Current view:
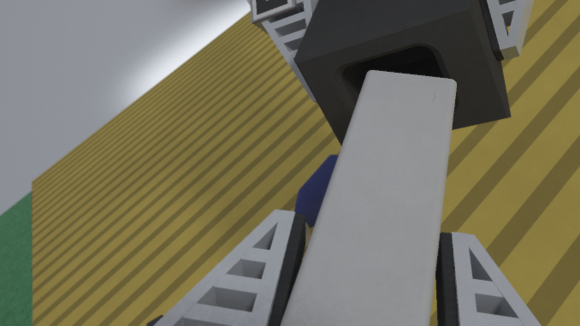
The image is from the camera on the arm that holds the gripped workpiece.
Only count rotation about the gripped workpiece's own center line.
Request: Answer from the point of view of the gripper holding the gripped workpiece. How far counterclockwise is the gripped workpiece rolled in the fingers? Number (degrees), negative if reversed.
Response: 3
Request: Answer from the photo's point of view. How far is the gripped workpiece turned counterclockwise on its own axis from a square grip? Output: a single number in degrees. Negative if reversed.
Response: 3
